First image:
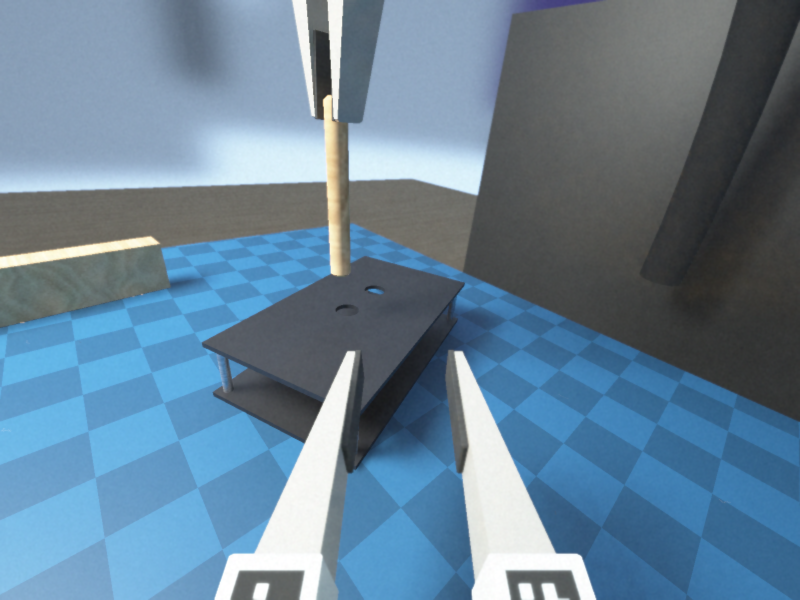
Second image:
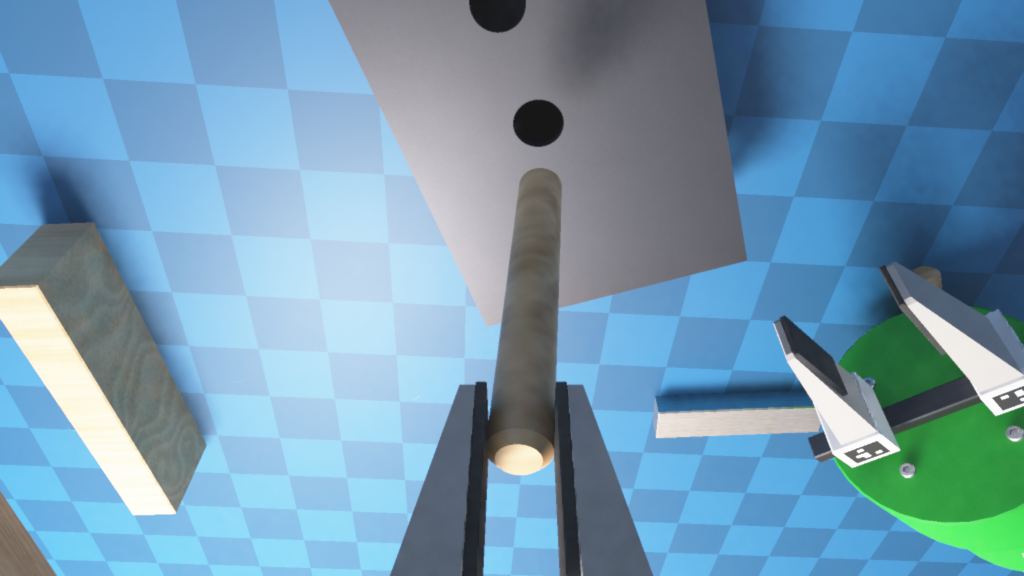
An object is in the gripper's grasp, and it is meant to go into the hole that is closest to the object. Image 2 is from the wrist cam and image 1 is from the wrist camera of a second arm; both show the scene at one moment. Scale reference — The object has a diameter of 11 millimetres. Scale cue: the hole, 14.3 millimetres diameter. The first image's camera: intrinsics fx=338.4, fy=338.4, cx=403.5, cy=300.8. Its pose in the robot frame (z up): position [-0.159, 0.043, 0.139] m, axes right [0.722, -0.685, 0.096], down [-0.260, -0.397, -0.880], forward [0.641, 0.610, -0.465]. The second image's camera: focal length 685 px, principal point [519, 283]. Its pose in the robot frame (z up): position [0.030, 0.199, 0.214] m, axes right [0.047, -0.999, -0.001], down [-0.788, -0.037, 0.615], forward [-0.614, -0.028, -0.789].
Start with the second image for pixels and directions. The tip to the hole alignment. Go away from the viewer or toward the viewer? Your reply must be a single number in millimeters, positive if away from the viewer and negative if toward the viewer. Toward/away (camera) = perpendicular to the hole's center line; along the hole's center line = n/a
-5
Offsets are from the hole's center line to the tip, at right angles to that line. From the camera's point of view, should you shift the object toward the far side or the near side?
The near side
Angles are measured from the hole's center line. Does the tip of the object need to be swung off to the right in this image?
No.
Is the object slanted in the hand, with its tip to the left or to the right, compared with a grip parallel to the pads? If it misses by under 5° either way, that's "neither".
neither
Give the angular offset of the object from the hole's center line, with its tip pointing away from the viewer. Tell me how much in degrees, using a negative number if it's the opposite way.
0
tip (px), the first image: [341, 274]
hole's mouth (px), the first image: [347, 310]
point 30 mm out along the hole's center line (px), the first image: [348, 264]
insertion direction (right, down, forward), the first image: [-0.10, 0.88, 0.47]
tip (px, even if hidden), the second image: [540, 183]
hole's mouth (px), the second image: [538, 123]
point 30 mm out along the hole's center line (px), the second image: [540, 176]
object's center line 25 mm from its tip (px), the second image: [536, 238]
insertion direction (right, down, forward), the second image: [0.00, -0.61, 0.79]
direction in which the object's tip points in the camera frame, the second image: [0.06, -0.61, 0.79]
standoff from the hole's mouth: 25 mm
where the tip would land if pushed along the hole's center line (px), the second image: [538, 140]
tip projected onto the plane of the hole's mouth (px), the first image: [340, 312]
